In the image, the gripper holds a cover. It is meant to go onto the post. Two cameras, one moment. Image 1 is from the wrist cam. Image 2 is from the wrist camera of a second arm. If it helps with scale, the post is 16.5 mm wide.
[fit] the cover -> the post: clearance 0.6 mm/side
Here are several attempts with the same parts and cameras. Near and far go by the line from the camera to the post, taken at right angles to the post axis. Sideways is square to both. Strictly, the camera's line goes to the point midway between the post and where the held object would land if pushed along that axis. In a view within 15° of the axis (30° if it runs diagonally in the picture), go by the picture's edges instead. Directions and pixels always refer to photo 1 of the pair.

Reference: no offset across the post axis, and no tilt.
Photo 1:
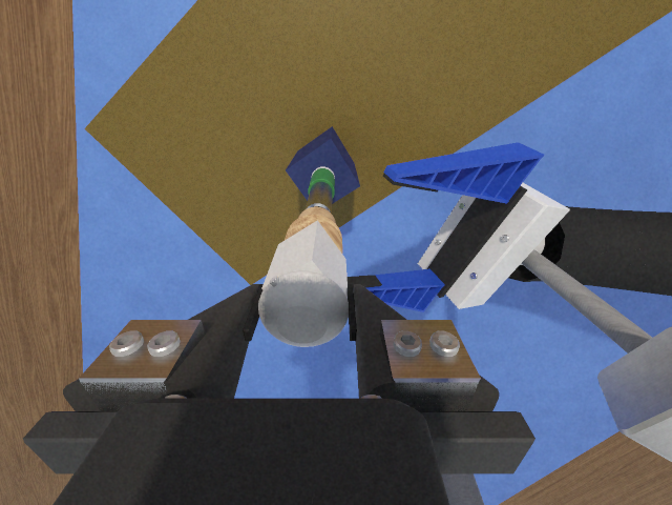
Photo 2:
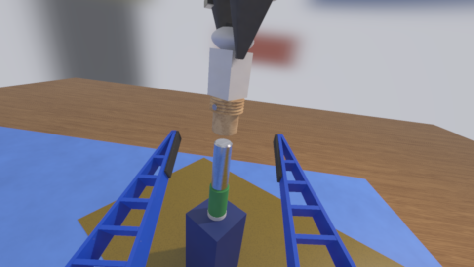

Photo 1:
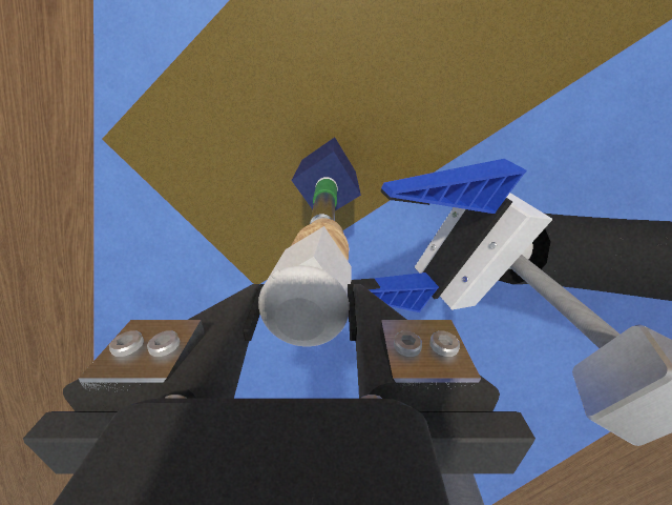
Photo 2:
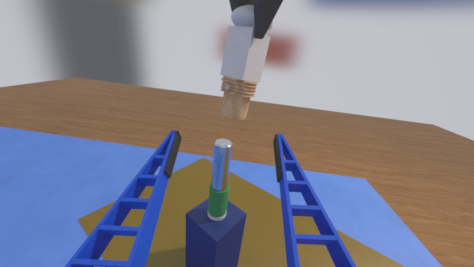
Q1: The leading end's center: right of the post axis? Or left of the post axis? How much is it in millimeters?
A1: right, 2 mm
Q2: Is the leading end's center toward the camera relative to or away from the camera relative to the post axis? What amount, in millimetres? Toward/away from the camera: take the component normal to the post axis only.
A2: toward, 6 mm
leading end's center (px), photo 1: (324, 236)
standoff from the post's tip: 26 mm

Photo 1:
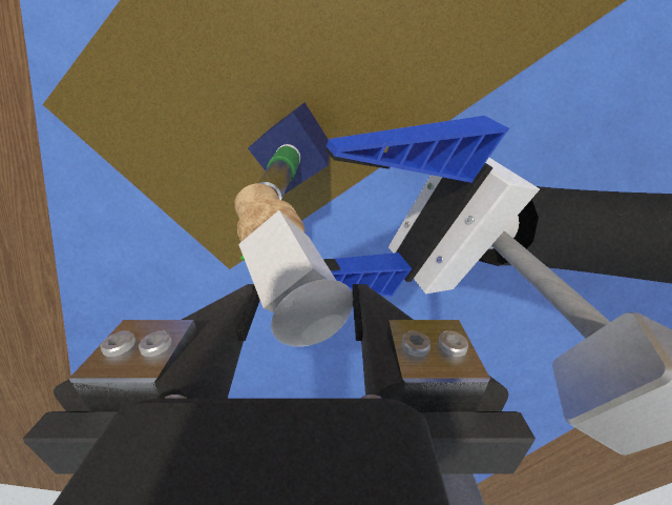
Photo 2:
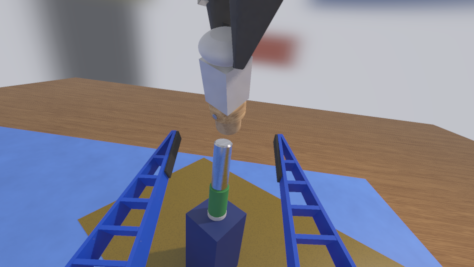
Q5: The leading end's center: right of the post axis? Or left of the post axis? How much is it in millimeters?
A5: left, 3 mm
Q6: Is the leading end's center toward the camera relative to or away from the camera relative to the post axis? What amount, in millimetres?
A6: toward, 2 mm
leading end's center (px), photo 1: (256, 202)
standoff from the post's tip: 16 mm

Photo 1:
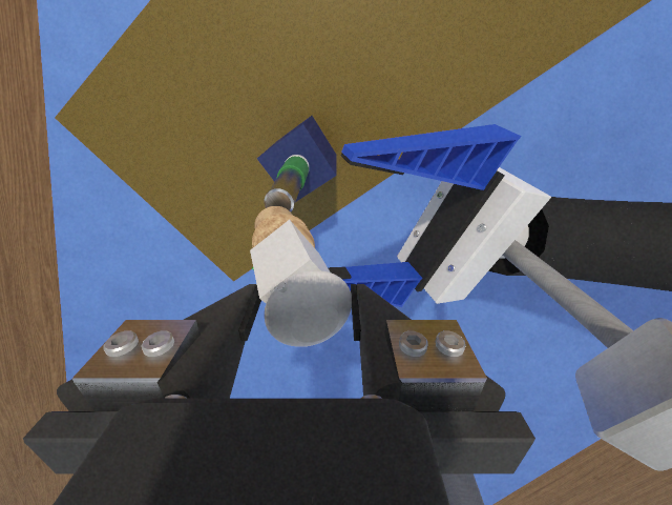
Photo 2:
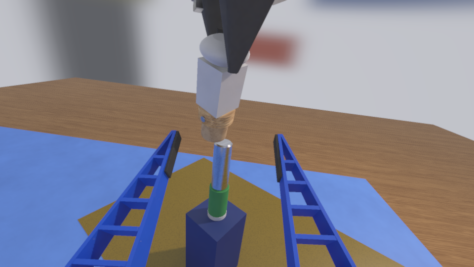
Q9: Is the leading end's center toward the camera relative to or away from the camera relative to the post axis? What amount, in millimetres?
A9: away, 8 mm
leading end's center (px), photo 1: (275, 224)
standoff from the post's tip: 8 mm

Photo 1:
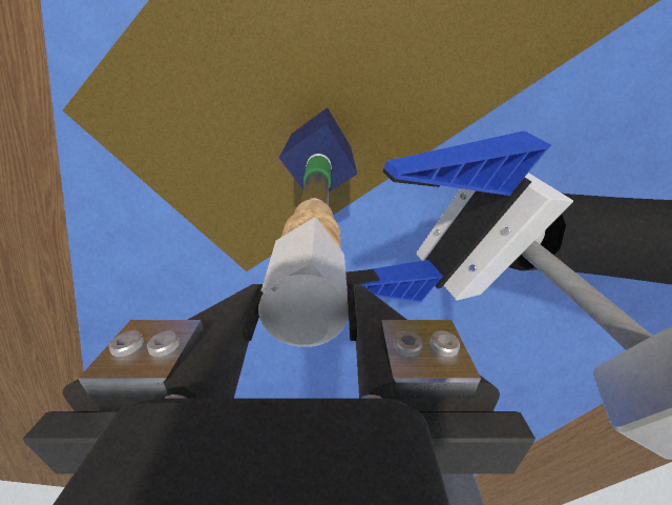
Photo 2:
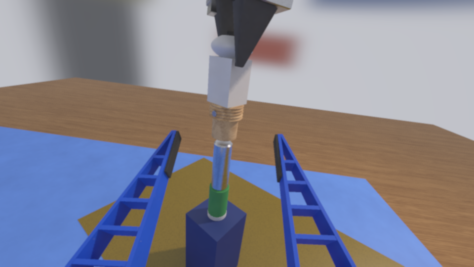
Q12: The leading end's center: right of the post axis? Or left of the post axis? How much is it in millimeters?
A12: 0 mm
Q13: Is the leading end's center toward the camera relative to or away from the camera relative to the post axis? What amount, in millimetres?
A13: 0 mm
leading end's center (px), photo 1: (313, 217)
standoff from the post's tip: 6 mm

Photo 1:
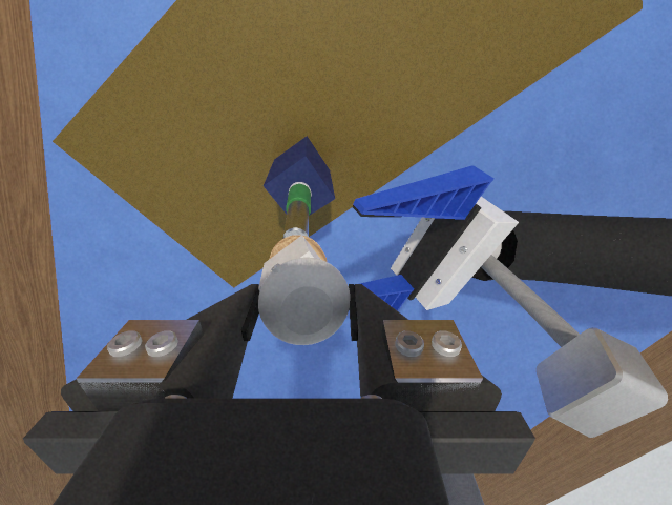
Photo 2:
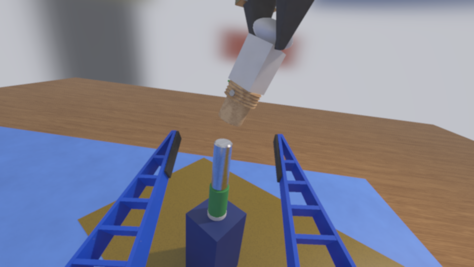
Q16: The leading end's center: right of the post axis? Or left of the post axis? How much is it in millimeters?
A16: right, 1 mm
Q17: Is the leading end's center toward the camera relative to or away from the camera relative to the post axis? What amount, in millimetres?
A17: toward, 4 mm
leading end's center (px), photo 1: (295, 253)
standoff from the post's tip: 22 mm
